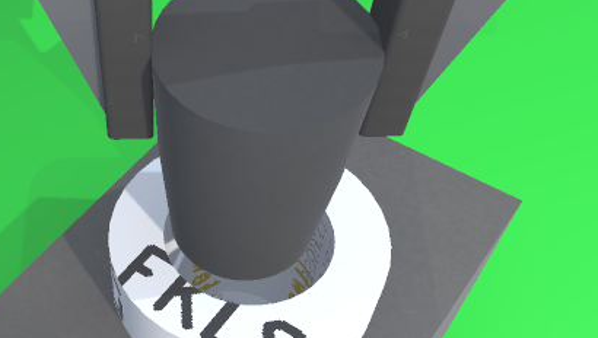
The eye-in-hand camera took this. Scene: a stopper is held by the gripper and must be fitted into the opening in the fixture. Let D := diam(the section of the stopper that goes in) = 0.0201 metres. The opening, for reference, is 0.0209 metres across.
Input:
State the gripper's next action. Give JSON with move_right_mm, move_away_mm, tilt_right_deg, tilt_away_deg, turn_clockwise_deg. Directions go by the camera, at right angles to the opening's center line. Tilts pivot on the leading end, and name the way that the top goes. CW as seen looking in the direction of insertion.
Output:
{"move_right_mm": 1.1, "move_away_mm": -1.4, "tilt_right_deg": -1, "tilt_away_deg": 4, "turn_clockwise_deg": 0}

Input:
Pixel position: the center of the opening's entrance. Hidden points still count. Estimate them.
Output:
(248, 234)

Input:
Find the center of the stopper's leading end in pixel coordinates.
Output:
(241, 220)

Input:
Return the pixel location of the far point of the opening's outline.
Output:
(256, 172)

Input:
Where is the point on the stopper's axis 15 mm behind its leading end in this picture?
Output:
(253, 134)

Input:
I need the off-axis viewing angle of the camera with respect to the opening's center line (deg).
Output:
40

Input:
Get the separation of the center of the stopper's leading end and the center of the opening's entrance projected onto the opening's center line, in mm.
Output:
0.8

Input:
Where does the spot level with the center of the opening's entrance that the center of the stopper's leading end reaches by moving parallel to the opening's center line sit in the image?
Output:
(241, 224)

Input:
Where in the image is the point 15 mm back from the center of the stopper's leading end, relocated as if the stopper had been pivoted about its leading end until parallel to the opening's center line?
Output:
(253, 127)
